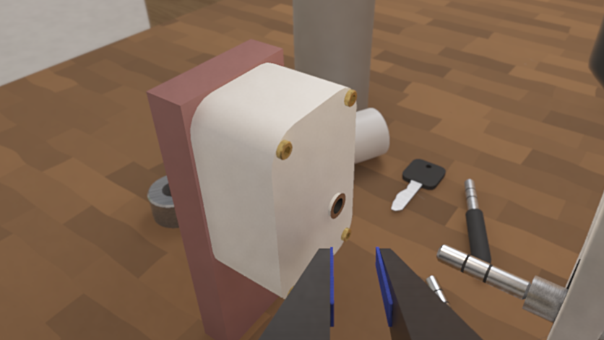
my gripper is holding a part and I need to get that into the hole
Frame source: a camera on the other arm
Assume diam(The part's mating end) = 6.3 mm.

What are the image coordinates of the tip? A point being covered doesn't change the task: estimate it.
(439, 251)
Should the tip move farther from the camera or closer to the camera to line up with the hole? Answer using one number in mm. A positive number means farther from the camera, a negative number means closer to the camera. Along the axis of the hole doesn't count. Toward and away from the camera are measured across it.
1.1
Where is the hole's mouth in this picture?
(338, 205)
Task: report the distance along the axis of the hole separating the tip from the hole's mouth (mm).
41.3
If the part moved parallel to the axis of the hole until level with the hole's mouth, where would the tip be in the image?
(337, 205)
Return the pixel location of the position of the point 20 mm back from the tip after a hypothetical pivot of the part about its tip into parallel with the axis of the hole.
(497, 277)
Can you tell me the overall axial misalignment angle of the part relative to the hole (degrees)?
0.0
